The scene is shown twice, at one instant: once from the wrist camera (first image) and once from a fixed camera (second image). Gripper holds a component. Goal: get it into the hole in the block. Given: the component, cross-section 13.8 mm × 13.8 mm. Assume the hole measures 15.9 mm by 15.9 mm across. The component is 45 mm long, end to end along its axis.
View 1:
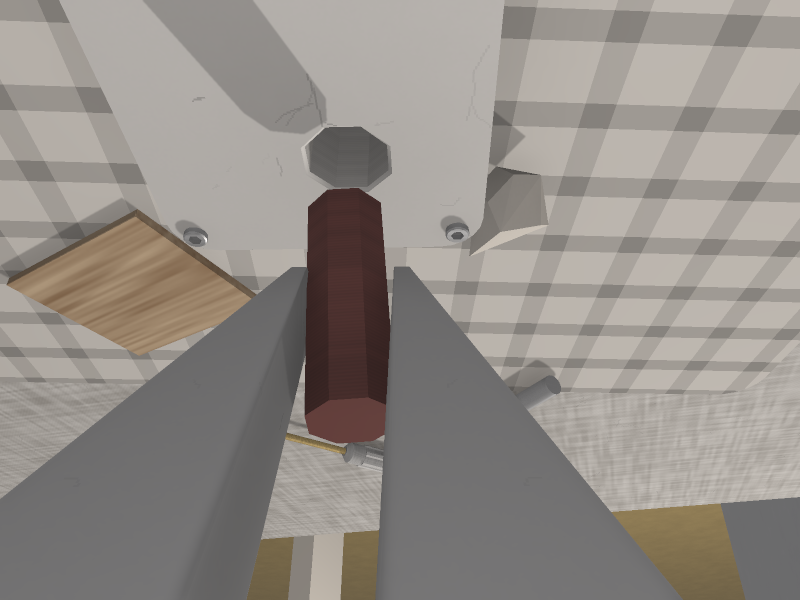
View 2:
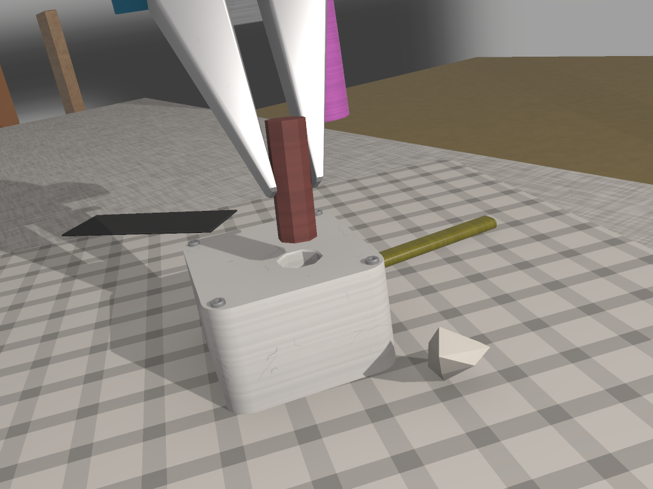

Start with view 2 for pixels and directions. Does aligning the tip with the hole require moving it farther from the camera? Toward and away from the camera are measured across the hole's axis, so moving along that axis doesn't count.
yes

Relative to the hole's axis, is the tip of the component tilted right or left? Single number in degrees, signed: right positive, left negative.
-3.7

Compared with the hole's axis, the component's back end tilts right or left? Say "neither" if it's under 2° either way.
right

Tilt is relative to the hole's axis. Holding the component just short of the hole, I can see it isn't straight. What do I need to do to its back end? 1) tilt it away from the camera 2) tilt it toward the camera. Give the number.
2

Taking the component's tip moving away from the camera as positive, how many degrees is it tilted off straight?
-4.2°
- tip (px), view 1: [345, 215]
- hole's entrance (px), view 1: [347, 161]
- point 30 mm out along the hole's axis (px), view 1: [338, 284]
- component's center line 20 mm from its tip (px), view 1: [348, 296]
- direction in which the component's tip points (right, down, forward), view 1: [-0.08, -0.79, 0.61]
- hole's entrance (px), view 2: [299, 258]
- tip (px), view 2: [297, 237]
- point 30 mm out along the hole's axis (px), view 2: [286, 185]
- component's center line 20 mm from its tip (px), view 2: [292, 186]
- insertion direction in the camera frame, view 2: [0.14, 0.92, 0.37]
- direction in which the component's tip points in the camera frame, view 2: [0.09, 0.95, 0.30]
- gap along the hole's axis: 10.3 mm
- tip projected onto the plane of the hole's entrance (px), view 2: [302, 262]
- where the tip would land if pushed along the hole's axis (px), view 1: [348, 177]

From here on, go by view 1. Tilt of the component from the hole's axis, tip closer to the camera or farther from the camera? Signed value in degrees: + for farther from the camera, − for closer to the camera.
+4.0

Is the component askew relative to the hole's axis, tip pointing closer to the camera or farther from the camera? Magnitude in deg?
4.0° farther

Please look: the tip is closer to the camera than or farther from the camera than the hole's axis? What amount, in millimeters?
4.3 mm farther
